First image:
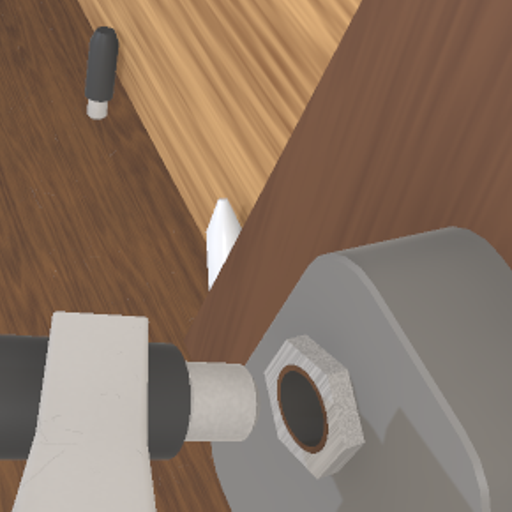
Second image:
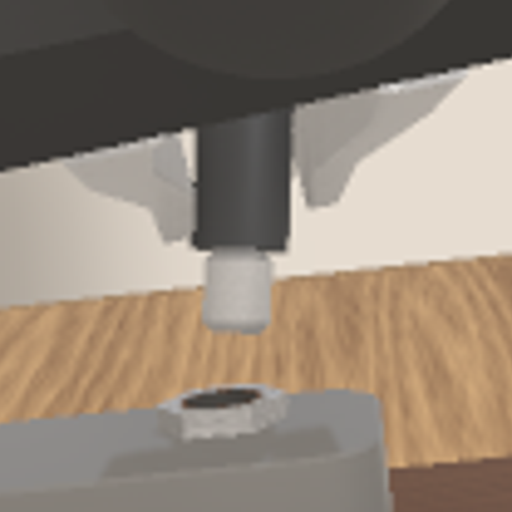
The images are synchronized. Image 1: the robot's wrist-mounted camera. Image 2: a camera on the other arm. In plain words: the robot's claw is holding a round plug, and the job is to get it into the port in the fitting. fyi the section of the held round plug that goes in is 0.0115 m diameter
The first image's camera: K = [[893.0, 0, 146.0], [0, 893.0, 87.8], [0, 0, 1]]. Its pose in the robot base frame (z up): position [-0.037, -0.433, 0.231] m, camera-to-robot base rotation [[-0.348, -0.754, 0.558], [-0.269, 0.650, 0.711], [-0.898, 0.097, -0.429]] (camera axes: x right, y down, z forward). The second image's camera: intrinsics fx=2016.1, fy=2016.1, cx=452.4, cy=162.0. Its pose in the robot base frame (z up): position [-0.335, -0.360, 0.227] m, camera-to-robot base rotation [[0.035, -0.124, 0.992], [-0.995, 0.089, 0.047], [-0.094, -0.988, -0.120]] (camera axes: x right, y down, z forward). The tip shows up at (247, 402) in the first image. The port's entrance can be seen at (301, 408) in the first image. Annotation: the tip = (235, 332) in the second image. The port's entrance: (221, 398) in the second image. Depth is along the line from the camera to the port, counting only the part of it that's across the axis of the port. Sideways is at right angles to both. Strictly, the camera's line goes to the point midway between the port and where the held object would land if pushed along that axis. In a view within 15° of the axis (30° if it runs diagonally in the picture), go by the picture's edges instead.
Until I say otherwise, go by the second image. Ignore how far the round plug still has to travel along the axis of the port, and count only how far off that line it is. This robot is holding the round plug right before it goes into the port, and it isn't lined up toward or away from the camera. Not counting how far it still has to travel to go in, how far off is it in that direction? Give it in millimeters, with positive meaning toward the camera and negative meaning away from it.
-1.8 mm

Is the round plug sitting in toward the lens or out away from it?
out

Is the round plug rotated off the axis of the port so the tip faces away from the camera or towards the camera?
Towards

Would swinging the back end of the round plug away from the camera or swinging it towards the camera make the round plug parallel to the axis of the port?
Towards

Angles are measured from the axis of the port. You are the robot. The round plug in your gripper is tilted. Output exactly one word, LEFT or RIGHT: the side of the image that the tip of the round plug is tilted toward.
LEFT

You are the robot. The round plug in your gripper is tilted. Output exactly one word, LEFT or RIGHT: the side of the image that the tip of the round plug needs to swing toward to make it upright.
RIGHT

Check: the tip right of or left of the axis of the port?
Right

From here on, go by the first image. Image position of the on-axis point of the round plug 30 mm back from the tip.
(66, 397)

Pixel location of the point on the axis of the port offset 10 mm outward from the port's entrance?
(249, 424)

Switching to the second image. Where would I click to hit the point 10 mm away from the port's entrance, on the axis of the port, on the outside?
(214, 340)

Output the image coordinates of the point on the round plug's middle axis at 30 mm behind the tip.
(243, 156)

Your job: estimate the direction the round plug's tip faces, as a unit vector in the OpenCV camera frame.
[-0.03, 0.99, -0.10]

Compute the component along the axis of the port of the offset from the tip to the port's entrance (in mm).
10.6 mm

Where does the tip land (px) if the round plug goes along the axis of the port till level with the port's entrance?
(242, 393)

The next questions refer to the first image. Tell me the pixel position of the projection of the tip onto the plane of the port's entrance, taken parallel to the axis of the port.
(302, 386)
